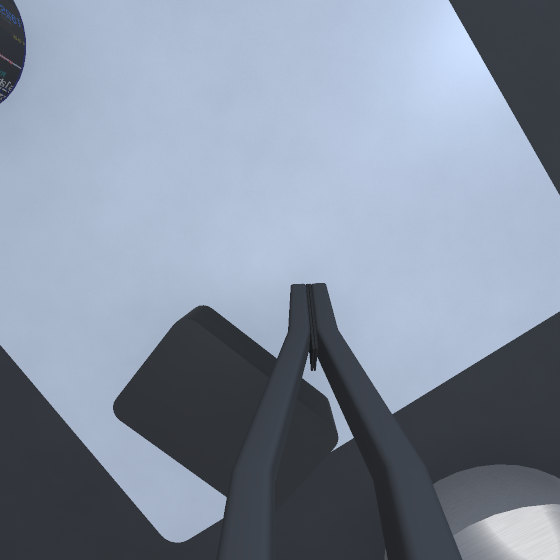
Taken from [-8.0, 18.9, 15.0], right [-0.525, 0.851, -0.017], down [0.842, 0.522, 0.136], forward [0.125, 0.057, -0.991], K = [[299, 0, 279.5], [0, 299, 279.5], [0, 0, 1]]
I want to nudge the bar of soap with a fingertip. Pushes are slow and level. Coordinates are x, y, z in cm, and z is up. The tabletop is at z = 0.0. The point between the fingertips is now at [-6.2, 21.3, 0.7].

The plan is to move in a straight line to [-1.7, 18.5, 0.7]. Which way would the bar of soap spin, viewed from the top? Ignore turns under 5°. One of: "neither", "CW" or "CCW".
CCW
